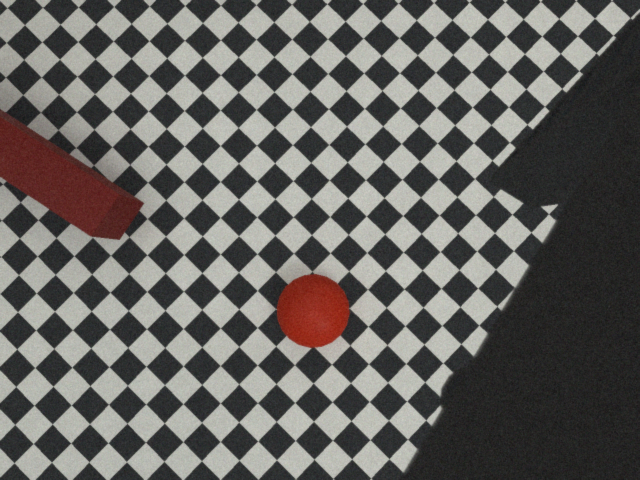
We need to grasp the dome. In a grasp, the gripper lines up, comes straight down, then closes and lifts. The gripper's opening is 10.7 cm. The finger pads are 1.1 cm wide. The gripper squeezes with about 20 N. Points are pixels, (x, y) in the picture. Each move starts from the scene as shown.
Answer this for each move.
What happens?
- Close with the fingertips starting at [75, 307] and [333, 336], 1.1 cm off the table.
A finger hits the dome on the way in.
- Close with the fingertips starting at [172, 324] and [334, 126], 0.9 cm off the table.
The fingers miss it, and close on air.
